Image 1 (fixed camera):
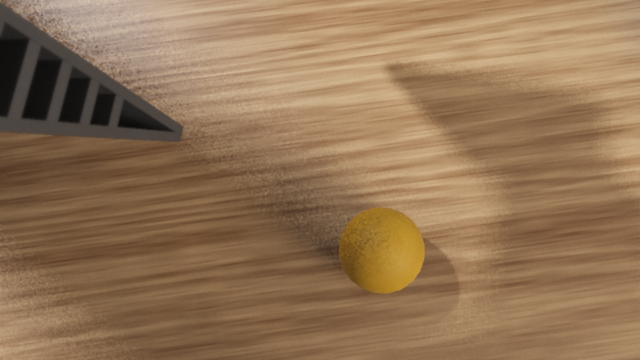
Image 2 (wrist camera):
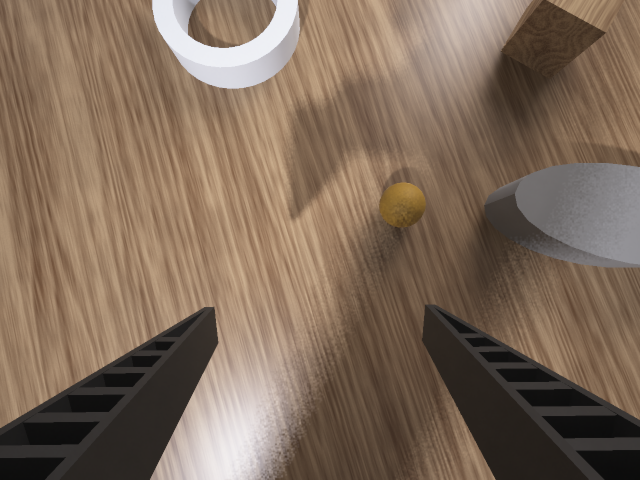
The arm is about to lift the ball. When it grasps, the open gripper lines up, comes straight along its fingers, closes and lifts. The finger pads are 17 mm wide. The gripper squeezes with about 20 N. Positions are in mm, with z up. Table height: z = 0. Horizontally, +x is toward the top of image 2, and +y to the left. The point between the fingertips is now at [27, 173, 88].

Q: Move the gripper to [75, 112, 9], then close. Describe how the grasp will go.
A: A finger catches its edge, and pushes it aside.

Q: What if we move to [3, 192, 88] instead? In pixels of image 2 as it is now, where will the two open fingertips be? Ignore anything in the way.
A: [168, 385] and [380, 383]

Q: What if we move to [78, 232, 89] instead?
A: [85, 207] and [285, 205]

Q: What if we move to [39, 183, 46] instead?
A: [226, 289] and [379, 288]

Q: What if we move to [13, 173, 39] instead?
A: [245, 332] and [394, 330]
